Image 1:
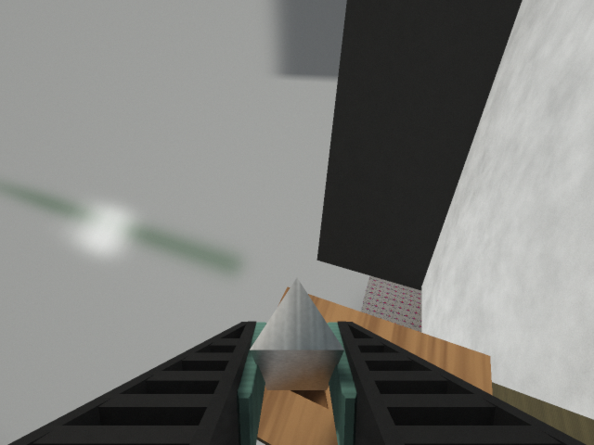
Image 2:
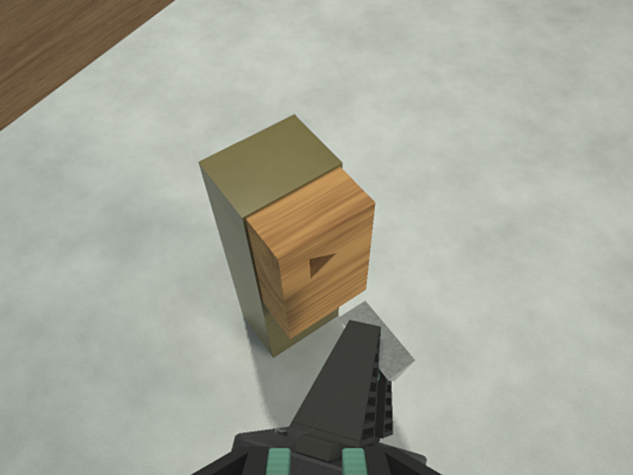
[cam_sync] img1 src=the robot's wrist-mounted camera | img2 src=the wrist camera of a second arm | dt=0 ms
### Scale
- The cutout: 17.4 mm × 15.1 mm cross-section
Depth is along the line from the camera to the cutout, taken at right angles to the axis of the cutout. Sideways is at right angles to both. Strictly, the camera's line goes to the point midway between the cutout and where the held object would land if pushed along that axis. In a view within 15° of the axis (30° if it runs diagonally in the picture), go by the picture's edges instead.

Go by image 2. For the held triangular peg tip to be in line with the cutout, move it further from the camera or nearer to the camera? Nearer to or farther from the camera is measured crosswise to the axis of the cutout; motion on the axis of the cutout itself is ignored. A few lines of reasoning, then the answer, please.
Image 2: leading end at (350, 313), cutout at (319, 264)
Image 1: leading end at (296, 370), cutout at (309, 381)
Let g be the gap along the axis, d the offset away from image 2's camera, and s the offset to the right in image 2
s ≈ -3.5 mm
In image 2 it looks 25.0 mm out along the axis: 0.9 g + 0.44 d = 25.0
In image 1 it looks -2.4 mm across the axis (right is positive): 0.95 d + 0.32 s = -2.4
Solving: g = 28.4 mm, d = -1.3 mm
Answer: Further
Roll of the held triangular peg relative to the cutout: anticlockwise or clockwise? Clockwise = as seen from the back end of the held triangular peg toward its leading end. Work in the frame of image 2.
Anticlockwise
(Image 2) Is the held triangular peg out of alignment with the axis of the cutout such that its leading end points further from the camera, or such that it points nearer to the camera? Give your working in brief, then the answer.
Leading end at (350, 313)
30 mm back along its center line: (395, 368)
If it were straight, that would be at (394, 367)
The difference has a component of 1.6 px further from the camera
At about 0.57 px/mm, that's 1.6 / 0.57 = 2.8 mm
Its back end leans asin(2.8 / 30) = 5° that way, so its leading end points nearer to the camera
Answer: Nearer
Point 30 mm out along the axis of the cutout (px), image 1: (302, 354)
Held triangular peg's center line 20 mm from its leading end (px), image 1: (296, 346)
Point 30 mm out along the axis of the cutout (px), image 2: (359, 311)
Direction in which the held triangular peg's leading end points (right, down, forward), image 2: [-0.59, -0.70, 0.39]
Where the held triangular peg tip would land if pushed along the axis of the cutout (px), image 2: (312, 268)
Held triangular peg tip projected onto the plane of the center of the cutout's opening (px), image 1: (304, 392)
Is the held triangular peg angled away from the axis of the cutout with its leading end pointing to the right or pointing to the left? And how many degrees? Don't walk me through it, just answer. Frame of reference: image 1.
5° left
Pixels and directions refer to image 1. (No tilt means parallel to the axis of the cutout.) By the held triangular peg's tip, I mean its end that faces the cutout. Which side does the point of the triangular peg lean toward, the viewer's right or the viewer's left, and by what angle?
The viewer's left, 5°
